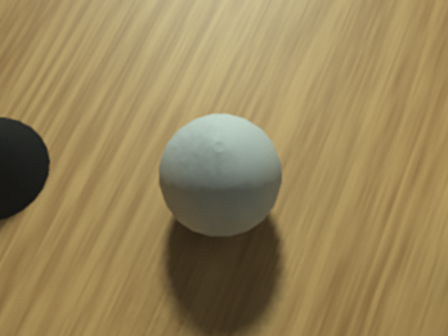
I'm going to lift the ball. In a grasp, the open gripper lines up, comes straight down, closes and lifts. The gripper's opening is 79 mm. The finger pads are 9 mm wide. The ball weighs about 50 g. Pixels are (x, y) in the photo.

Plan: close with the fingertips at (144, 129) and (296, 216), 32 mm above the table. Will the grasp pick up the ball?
Yes
